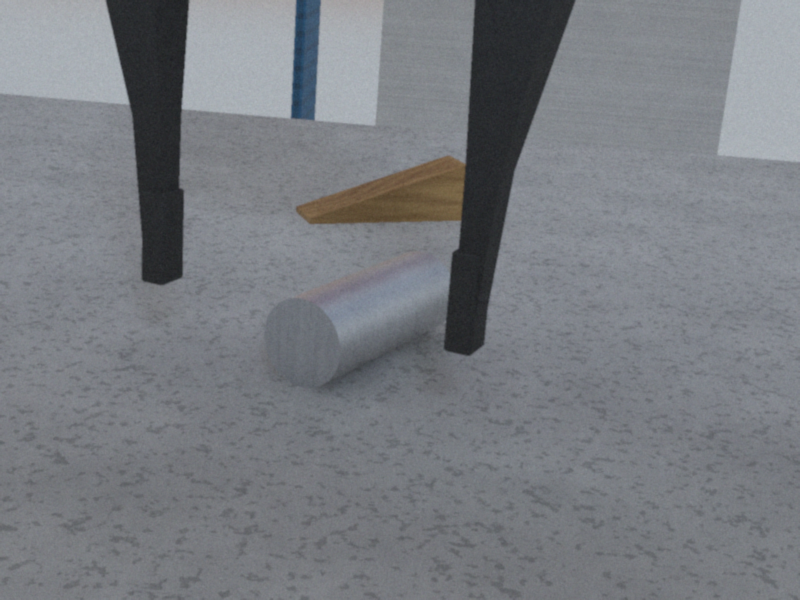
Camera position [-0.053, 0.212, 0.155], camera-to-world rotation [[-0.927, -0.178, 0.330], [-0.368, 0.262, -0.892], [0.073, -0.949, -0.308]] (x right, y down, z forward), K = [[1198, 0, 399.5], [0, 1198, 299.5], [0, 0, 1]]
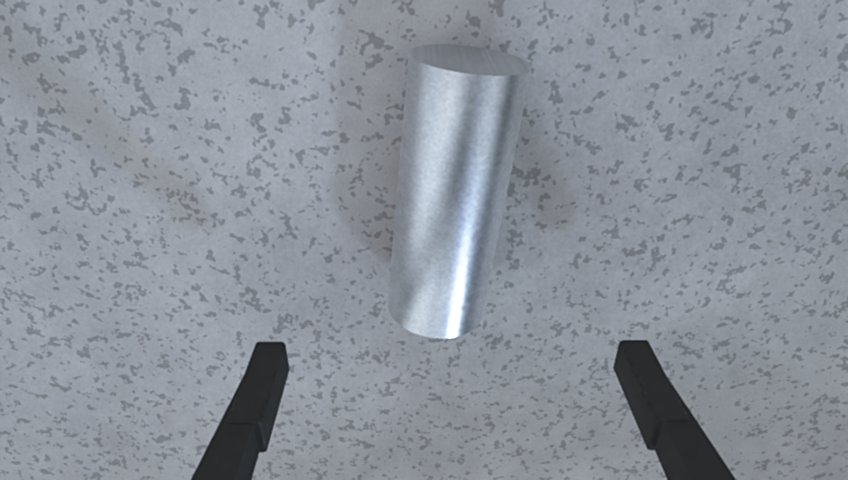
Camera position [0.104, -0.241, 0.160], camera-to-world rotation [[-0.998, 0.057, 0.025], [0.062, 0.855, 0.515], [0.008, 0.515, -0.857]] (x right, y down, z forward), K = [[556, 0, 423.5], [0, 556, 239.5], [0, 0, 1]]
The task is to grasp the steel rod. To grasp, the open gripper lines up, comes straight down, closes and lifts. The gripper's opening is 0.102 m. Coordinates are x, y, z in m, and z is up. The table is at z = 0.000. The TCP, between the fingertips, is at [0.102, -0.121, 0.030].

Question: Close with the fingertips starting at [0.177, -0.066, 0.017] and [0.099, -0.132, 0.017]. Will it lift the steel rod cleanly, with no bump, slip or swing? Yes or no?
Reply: No
